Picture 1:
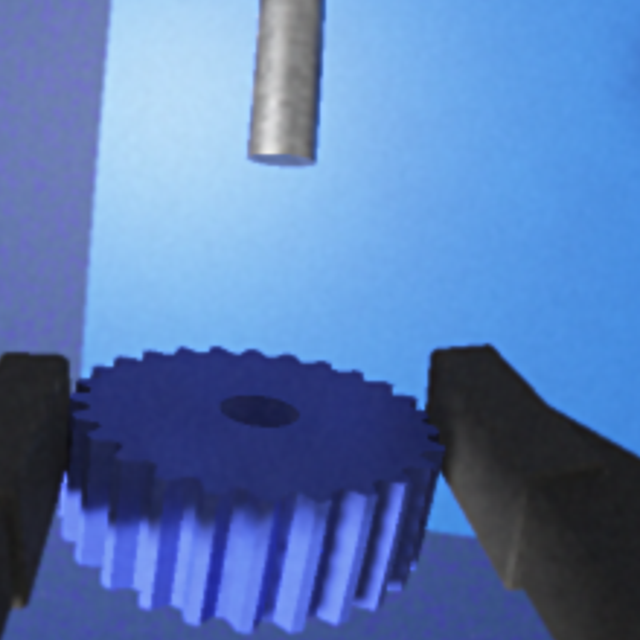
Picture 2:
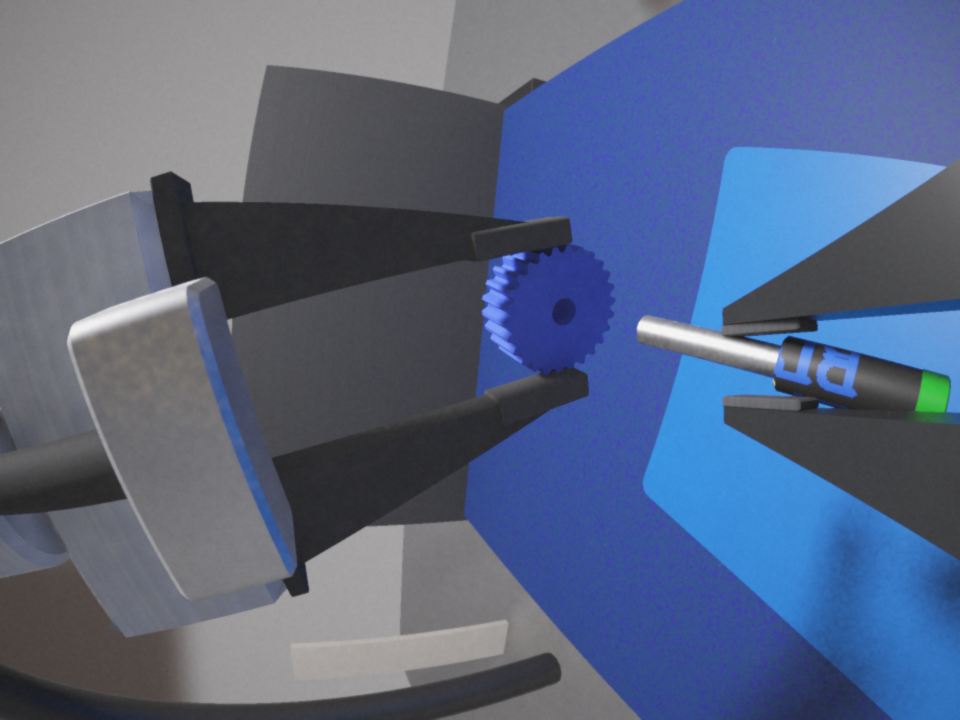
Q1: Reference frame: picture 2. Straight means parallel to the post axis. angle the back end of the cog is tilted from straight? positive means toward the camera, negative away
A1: -15.2°

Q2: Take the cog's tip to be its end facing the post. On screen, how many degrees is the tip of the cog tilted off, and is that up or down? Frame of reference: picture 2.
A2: 7.4°, down

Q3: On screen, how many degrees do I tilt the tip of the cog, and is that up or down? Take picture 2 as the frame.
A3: 7.4°, up

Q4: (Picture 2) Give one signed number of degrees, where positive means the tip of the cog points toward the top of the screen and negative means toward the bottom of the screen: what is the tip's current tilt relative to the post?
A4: -7.4
